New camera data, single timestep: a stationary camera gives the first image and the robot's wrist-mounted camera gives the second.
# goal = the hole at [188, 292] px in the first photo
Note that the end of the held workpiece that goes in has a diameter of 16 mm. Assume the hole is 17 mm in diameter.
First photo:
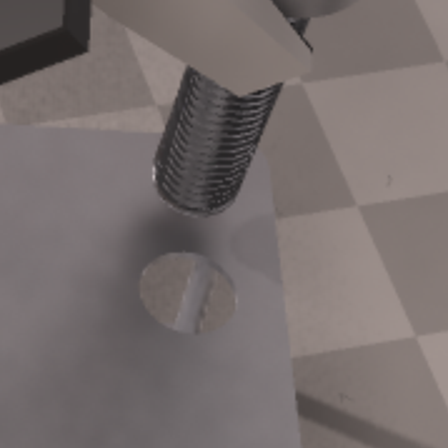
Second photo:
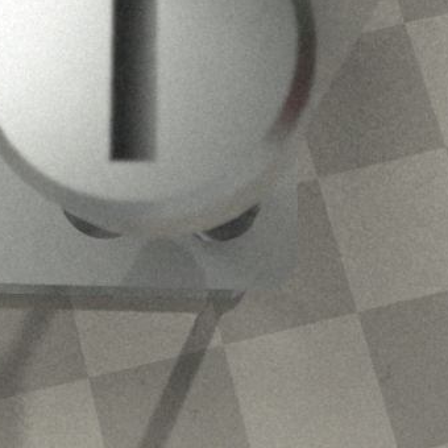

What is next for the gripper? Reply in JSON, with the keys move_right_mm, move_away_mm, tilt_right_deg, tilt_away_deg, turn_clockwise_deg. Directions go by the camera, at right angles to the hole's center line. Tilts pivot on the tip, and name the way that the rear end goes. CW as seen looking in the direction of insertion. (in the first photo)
{"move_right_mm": 4.4, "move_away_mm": -18.6, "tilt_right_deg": -2, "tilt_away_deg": 10, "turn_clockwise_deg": 0}
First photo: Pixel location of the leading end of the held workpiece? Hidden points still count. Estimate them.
(195, 177)
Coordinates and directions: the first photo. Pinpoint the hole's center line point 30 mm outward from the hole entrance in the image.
(219, 187)
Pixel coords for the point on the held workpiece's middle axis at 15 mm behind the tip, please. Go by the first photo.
(210, 137)
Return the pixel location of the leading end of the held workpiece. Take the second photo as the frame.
(216, 196)
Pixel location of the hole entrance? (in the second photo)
(105, 191)
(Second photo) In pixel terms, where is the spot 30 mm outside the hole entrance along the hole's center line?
(106, 166)
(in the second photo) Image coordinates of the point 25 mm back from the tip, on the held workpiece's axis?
(204, 174)
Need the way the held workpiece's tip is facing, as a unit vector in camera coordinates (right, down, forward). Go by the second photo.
[0.21, 0.26, 0.94]
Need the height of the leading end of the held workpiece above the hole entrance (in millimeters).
7.3
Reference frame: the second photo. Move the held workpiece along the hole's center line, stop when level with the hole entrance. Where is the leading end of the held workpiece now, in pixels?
(211, 201)
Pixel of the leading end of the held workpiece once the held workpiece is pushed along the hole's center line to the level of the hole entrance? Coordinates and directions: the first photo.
(187, 203)
